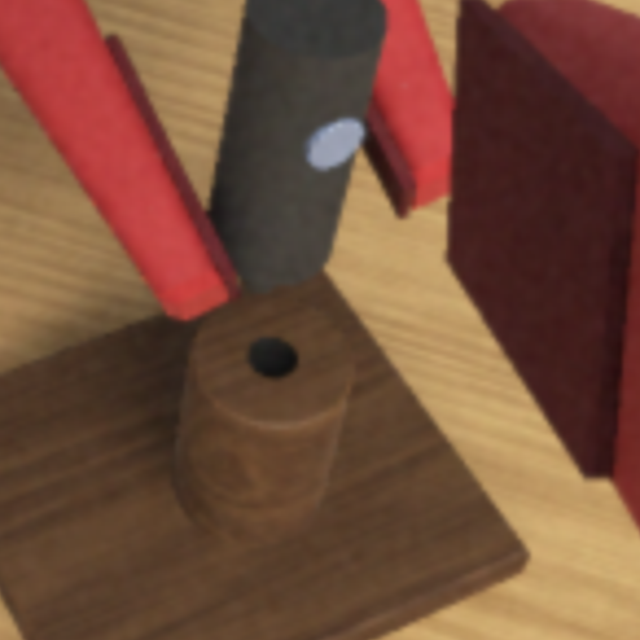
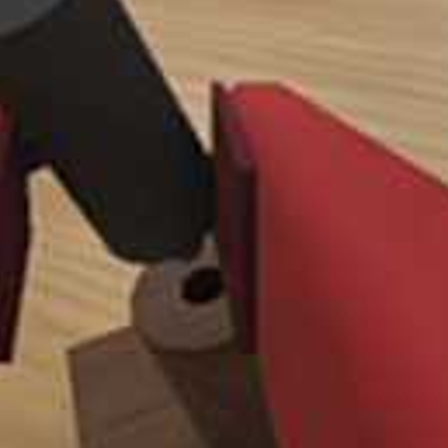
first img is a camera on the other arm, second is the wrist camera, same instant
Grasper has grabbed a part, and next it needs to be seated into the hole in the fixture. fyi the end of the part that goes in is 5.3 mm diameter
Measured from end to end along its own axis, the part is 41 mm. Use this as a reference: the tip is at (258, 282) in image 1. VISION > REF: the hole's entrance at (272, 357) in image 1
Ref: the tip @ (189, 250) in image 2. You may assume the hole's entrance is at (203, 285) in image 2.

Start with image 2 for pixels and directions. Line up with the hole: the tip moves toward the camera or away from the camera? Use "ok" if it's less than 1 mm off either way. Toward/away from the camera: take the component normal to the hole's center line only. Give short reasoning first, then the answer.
Image 2: tip at (189, 250), hole at (203, 285)
Image 1: tip at (258, 282), hole at (272, 357)
Let g be the gap along the axis, d the offset away from image 2's camera, and s the offset to the right in image 2
s ≈ 0.4 mm
In image 2 it looks 4.1 mm out along the axis: 0.69 g + 0.72 d = 4.1
In image 1 it looks 8.0 mm out along the axis: 0.59 g - 0.53 d - 0.6 s = 8.0
Solving: g = 10.3 mm, d = -4.1 mm
=> Away
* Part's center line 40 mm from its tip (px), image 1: (315, 18)
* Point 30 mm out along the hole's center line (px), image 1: (306, 193)
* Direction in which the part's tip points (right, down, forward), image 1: [-0.07, 0.71, 0.70]
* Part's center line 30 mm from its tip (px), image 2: (69, 66)
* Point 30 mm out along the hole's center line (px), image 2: (110, 104)
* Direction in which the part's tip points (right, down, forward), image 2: [0.39, 0.62, 0.68]
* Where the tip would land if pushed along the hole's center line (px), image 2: (218, 306)
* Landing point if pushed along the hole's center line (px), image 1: (248, 335)

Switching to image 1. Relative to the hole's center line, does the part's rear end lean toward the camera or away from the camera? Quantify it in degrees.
Away, 5 degrees

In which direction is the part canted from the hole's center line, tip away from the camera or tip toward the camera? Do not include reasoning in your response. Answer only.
Toward
